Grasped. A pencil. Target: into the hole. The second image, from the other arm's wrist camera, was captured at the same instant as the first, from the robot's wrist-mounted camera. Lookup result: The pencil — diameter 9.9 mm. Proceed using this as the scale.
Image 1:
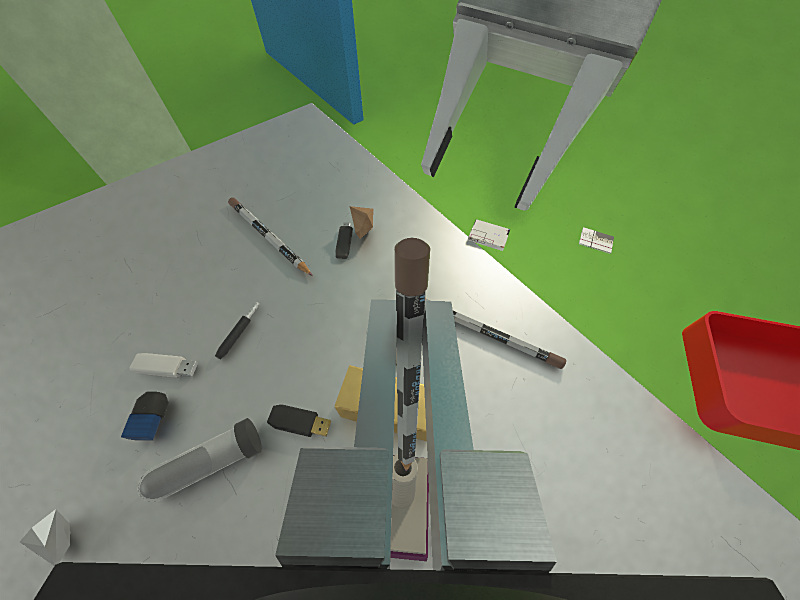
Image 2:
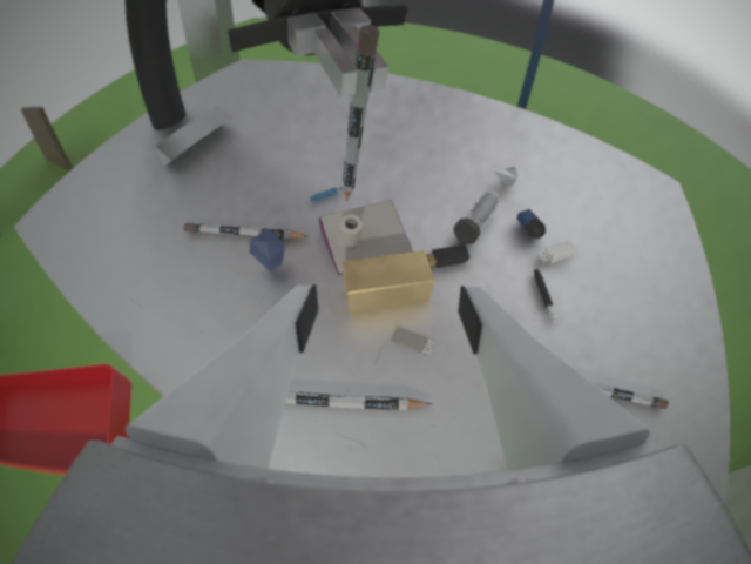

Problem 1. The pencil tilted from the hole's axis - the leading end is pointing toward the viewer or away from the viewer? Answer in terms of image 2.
Toward

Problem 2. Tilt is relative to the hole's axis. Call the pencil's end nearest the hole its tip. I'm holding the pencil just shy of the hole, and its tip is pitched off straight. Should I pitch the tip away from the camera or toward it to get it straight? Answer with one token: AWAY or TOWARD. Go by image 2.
AWAY

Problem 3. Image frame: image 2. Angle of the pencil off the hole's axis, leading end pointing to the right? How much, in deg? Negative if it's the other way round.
0.7

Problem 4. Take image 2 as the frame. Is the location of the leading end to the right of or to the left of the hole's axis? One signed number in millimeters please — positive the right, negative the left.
-6.7

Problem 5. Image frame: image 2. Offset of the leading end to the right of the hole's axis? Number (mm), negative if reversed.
-6.7

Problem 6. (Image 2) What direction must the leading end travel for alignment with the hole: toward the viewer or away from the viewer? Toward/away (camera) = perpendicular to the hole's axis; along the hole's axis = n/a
Toward
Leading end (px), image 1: (406, 470)
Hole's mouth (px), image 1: (403, 467)
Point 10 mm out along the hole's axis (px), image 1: (403, 459)
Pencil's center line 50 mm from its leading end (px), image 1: (407, 425)
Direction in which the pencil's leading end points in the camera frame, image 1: [0.00, 0.73, 0.68]
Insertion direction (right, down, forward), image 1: [-0.02, 0.78, 0.63]
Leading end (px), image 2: (346, 201)
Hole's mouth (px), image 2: (351, 223)
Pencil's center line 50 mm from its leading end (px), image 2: (351, 159)
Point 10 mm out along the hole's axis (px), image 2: (352, 218)
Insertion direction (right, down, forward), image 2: [-0.15, 0.29, 0.94]
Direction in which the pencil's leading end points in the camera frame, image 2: [-0.14, 0.36, 0.92]
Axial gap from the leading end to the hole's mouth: 20.2 mm
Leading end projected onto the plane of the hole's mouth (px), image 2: (344, 213)
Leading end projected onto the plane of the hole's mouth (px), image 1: (405, 486)

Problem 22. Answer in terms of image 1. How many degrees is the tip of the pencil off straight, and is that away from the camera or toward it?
3.8°, away from the camera

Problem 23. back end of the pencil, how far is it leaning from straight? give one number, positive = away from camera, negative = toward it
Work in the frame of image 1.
-3.8°
